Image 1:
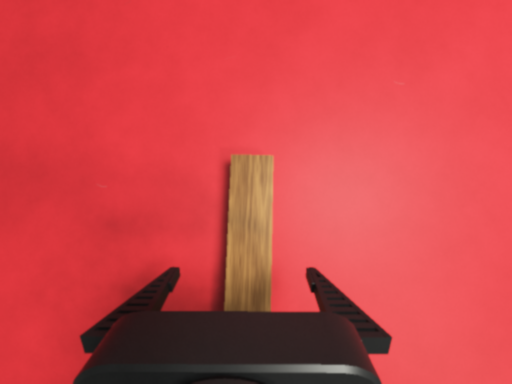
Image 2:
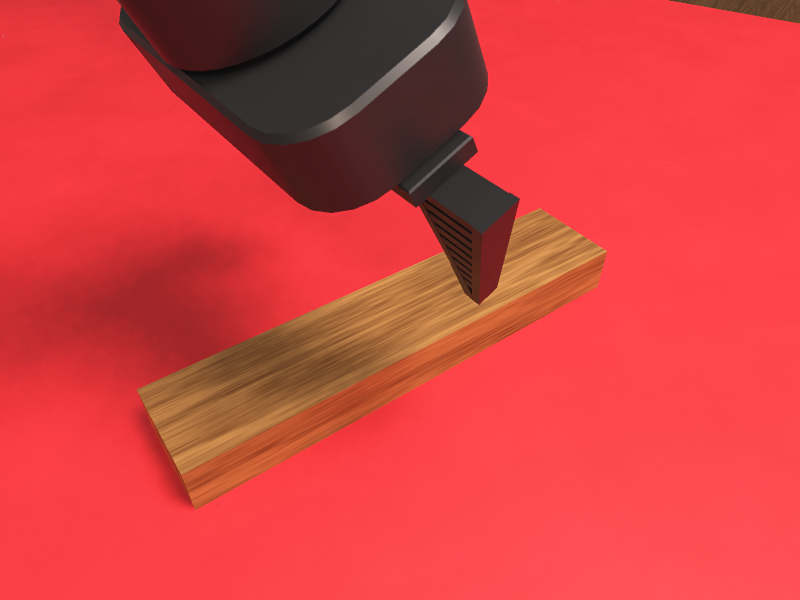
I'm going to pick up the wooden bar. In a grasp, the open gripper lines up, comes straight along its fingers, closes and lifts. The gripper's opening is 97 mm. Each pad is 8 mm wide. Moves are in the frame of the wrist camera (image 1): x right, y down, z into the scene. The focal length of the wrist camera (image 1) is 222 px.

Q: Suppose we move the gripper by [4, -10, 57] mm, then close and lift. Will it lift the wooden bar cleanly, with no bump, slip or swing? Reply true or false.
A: true

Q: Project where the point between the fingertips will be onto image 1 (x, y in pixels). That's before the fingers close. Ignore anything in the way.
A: [249, 242]
